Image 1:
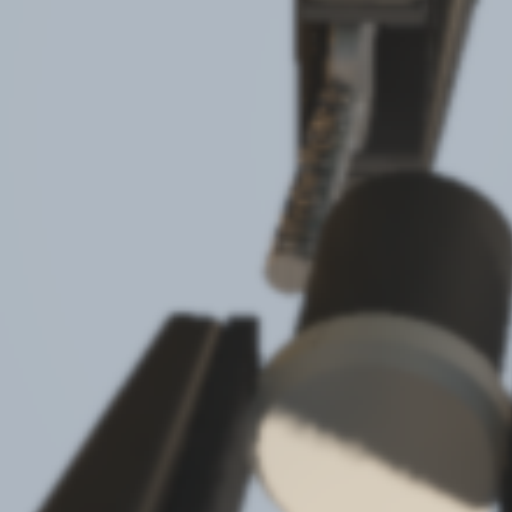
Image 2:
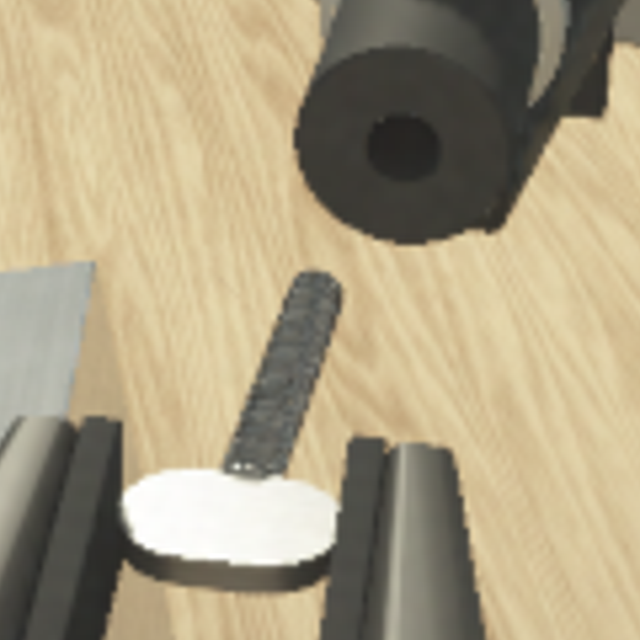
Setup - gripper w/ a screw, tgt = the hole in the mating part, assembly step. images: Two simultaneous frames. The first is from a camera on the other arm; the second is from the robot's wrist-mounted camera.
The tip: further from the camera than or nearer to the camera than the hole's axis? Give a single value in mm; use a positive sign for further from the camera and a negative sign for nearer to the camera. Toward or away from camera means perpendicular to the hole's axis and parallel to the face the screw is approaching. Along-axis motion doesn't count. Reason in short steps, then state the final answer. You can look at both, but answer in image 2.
Image 2: tip at (317, 293), hole at (403, 149)
Image 1: tip at (288, 275), hole at (419, 251)
Let g be the gap along the axis, d the offset away from image 2's camera, and s the offset to the right in image 2
s ≈ -2.6 mm
In image 2 it looks 11.0 mm out along the axis: 0.47 g + 0.88 d + 0.01 s = 11.0
In image 1 it looks -3.7 mm out along the axis: 0.58 g - 0.3 d + 0.76 s = -3.7
Solving: g = 2.7 mm, d = 11.1 mm
=> +11.1
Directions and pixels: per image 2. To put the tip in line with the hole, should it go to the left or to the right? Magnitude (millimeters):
Right, 2.6 mm
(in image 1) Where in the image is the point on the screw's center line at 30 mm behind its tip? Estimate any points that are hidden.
(350, 74)
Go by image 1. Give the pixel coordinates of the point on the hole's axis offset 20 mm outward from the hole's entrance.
(450, 109)
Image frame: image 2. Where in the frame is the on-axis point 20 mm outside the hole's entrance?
(358, 296)
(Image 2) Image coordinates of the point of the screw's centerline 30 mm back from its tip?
(230, 532)
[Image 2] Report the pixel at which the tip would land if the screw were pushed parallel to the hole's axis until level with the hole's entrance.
(323, 274)
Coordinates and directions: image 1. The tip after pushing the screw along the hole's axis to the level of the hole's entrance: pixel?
(282, 296)
